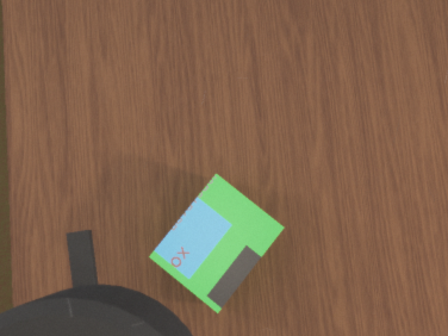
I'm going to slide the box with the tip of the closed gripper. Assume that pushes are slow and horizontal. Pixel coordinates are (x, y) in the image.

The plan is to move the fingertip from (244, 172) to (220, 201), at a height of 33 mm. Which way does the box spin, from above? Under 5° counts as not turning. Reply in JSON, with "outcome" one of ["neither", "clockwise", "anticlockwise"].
{"outcome": "anticlockwise"}
